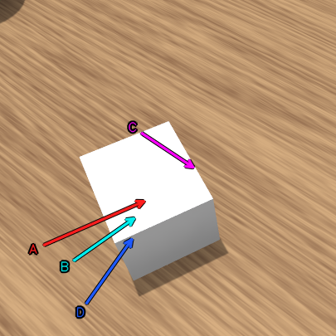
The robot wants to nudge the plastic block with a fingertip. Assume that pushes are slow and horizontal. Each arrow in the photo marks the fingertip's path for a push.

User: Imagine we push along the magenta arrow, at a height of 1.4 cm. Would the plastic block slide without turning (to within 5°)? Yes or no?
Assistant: No
